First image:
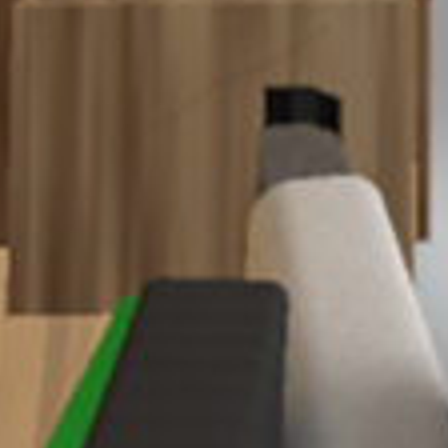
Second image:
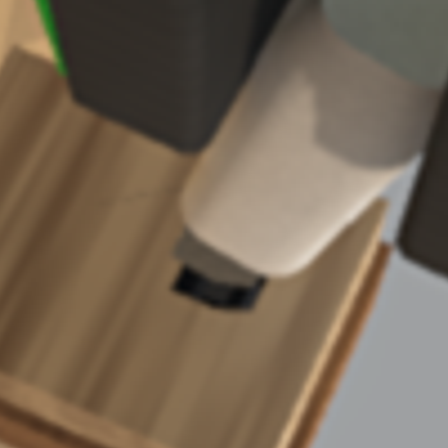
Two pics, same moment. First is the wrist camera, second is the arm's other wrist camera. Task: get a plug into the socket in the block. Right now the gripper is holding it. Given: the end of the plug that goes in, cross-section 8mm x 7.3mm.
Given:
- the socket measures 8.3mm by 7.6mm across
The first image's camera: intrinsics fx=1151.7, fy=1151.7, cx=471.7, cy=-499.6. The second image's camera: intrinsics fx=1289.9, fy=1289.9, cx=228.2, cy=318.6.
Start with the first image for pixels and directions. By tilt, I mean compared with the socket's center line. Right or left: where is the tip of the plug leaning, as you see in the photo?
left

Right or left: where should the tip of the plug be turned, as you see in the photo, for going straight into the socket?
right

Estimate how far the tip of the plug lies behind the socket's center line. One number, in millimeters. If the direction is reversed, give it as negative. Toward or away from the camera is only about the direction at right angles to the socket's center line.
-0.1

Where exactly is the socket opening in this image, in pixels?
[303, 129]

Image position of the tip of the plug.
[296, 168]

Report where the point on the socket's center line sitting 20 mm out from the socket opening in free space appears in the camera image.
[275, 259]

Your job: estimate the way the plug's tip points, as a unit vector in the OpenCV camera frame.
[-0.27, 0.03, 0.96]

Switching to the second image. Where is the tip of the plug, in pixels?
[228, 238]

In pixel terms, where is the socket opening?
[227, 266]

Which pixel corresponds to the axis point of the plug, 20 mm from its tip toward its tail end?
[288, 160]

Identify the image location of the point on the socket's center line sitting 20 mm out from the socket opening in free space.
[227, 173]

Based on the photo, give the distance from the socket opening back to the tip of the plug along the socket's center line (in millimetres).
6.9

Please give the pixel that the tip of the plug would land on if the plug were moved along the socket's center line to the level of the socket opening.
[228, 266]

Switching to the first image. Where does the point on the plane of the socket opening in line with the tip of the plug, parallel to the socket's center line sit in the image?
[304, 129]

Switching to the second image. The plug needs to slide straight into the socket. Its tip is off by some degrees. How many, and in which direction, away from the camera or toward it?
5.6 degrees, away from the camera.

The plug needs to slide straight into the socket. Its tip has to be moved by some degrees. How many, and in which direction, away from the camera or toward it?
5.6 degrees, toward the camera.
